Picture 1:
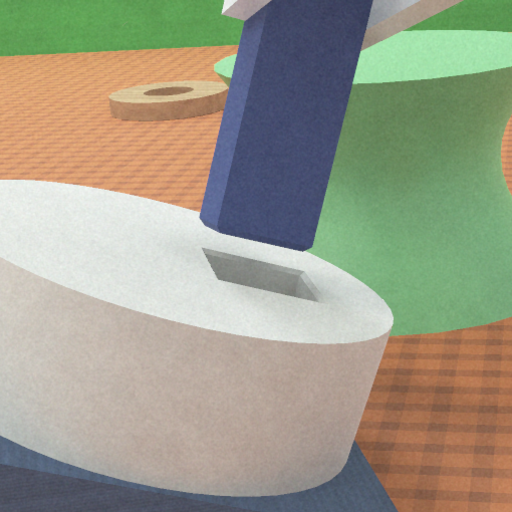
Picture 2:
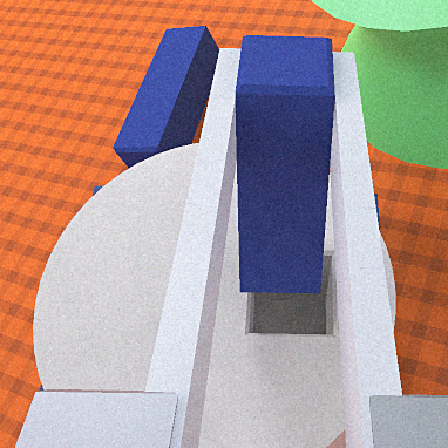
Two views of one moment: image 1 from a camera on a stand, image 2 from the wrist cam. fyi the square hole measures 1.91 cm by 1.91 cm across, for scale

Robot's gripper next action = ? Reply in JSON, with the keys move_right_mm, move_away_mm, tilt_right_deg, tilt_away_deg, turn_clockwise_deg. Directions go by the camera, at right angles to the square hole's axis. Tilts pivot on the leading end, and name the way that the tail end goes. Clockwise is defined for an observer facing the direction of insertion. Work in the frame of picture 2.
{"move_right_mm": 2.9, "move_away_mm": -4.2, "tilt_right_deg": 1, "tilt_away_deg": -10, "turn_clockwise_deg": 0}
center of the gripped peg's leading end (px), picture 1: x=252, y=238
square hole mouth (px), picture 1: x=263, y=275
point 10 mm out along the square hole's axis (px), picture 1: x=278, y=223
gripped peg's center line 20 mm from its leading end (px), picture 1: x=278, y=130
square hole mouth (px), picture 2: x=292, y=290
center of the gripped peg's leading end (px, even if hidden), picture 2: x=281, y=262
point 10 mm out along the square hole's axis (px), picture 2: x=293, y=270
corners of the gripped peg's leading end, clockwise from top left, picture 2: x=250, y=235, x=314, y=236, x=314, y=292, x=245, y=291
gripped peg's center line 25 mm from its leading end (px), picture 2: x=283, y=186
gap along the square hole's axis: 5.3 mm
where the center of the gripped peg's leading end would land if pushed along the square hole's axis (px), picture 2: x=280, y=273
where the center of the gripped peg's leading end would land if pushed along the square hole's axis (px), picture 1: x=244, y=265
